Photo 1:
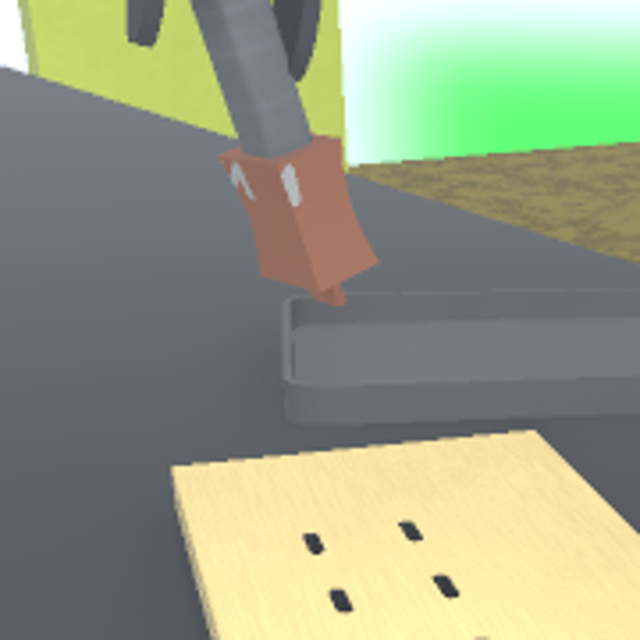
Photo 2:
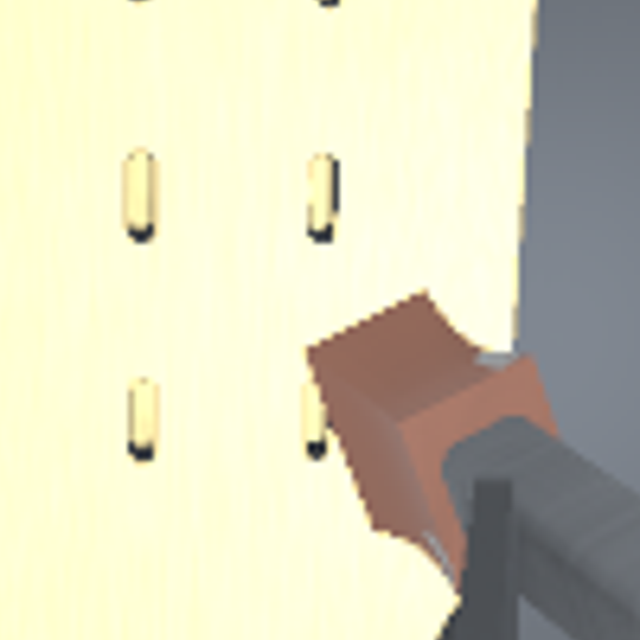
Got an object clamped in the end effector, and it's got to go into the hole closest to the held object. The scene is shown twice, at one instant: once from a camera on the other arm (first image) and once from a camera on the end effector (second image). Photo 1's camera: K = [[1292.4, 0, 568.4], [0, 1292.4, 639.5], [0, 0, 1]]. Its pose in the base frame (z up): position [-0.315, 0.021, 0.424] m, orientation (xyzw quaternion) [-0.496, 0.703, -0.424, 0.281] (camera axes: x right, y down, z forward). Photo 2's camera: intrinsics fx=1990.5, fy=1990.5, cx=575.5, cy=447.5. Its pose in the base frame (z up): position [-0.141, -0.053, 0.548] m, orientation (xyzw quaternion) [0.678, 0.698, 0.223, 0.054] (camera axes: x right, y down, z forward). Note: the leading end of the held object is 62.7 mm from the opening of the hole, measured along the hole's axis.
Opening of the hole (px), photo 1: (340, 600)
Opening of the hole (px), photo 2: (323, 199)
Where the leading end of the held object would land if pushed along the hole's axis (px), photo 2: (307, 218)
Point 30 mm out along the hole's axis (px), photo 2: (353, 269)

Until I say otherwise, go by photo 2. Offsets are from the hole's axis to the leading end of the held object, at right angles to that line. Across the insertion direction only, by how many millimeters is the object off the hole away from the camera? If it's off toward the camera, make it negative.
+2 mm

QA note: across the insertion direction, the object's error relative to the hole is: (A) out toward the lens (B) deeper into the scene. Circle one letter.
B

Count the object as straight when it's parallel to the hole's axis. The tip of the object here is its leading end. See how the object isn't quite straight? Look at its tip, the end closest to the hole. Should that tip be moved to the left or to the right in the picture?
Right

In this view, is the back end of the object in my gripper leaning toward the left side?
No
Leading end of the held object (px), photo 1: (329, 300)
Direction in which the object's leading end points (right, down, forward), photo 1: [0.20, 0.78, 0.59]

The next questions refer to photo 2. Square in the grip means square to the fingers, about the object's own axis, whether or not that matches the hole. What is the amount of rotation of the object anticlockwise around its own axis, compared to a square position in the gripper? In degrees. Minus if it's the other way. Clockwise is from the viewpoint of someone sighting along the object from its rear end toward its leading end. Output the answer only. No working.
17.9
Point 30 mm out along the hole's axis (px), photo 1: (332, 467)
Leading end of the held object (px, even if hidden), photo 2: (373, 393)

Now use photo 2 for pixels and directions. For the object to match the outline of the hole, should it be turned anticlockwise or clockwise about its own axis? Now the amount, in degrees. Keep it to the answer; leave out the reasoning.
21.5 deg clockwise

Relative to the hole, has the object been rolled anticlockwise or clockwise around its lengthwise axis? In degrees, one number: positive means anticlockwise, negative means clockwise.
21.5
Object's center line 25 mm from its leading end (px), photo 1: (285, 169)
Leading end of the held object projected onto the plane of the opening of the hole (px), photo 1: (347, 594)
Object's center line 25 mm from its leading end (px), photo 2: (481, 474)

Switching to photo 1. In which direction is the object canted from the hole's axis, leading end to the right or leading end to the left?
Right

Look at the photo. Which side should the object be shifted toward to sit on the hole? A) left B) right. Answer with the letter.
A

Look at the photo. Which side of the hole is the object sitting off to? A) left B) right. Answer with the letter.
B

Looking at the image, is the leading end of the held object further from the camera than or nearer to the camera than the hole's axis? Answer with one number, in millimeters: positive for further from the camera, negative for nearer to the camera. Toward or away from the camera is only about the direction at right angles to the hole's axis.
3

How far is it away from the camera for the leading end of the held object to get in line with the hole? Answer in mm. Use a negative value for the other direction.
-3
